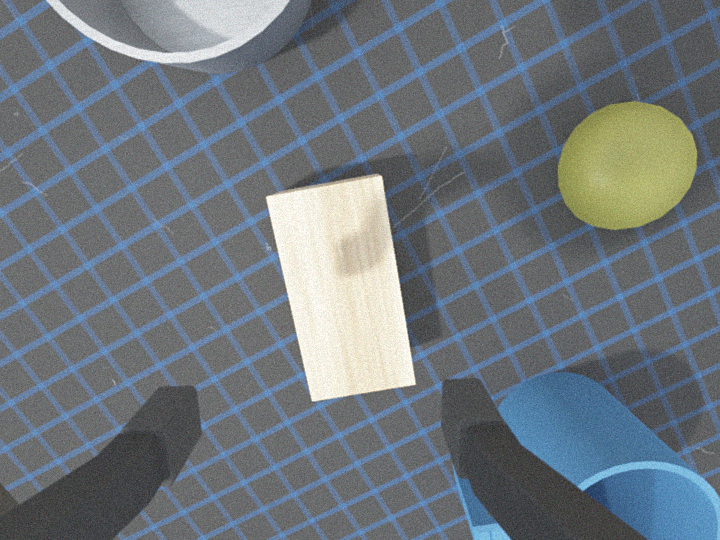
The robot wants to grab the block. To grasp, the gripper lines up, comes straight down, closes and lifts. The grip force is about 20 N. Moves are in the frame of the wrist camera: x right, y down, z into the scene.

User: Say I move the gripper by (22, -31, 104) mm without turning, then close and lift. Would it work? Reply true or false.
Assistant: false

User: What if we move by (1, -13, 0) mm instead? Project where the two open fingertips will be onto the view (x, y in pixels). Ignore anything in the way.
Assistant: (205, 362) and (446, 355)

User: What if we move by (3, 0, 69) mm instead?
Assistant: (264, 359) and (417, 355)

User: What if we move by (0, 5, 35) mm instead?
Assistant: (236, 393) and (422, 388)

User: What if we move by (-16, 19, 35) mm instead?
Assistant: (191, 432) and (377, 427)
